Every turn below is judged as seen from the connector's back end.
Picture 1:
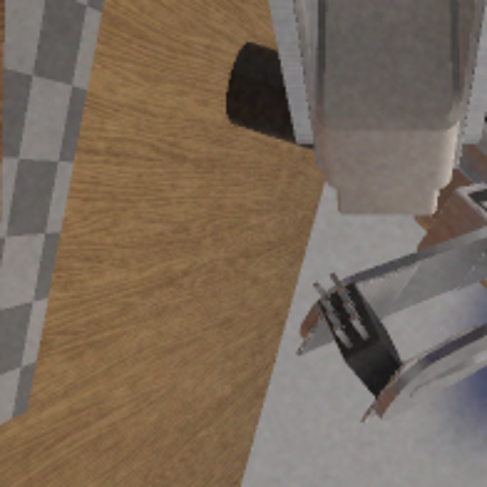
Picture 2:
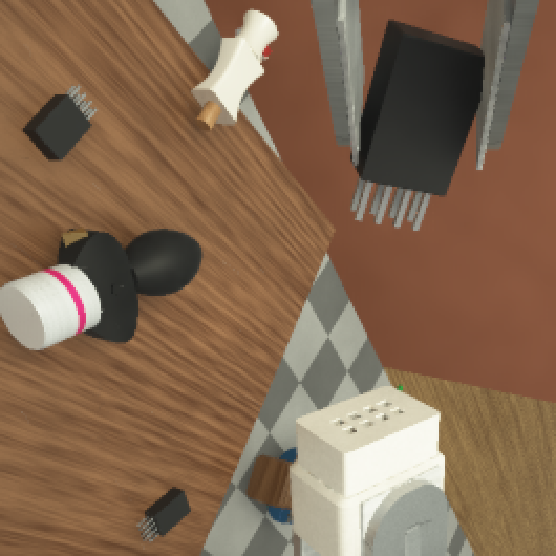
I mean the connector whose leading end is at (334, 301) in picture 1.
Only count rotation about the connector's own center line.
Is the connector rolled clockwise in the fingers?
No

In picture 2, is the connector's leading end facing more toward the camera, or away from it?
Away
